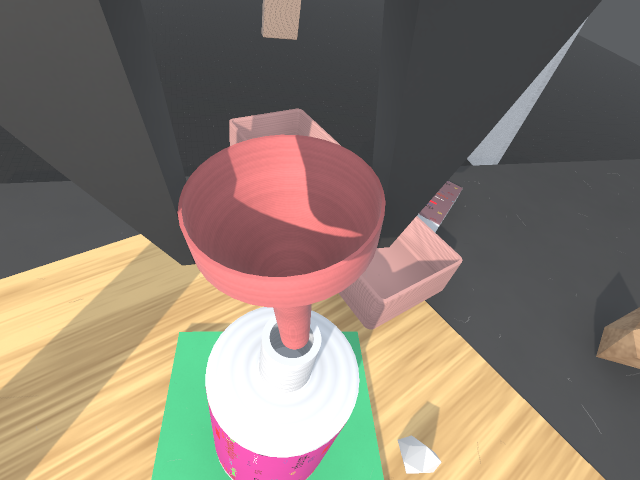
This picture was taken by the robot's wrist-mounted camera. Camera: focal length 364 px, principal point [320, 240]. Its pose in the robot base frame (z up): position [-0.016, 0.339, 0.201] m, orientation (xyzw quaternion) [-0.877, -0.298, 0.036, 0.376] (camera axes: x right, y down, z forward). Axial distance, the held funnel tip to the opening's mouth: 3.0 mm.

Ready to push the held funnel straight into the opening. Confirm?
No. Tilt the held funnel's rear end 8° to the right and 6° further from the camera, pivoting on its tip. Then slide it straight in.
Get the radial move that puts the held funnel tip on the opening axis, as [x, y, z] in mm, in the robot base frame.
[-1.3, 0.3, 0.0]
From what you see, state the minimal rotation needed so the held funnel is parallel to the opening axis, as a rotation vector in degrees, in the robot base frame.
[-8, 4, 0]
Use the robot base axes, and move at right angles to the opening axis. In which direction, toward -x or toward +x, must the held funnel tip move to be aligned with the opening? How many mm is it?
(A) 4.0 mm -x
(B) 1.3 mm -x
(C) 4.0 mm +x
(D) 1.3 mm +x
B
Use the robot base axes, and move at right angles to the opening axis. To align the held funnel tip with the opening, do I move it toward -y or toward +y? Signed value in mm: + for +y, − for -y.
0.3
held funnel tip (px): [295, 335]
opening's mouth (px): [291, 337]
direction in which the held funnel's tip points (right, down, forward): [-0.02, 0.63, 0.77]
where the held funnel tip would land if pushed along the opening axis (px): [294, 339]
